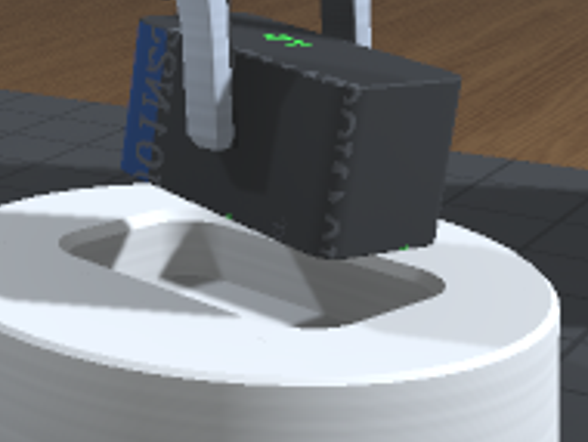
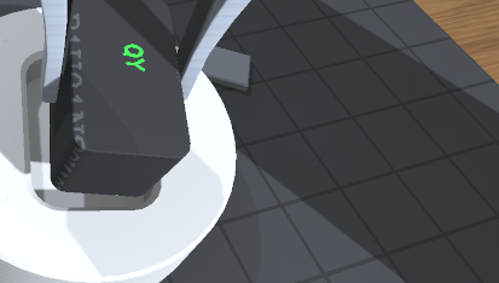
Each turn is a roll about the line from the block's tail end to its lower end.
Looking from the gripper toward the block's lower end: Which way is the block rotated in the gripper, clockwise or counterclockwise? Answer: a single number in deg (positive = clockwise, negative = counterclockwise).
3
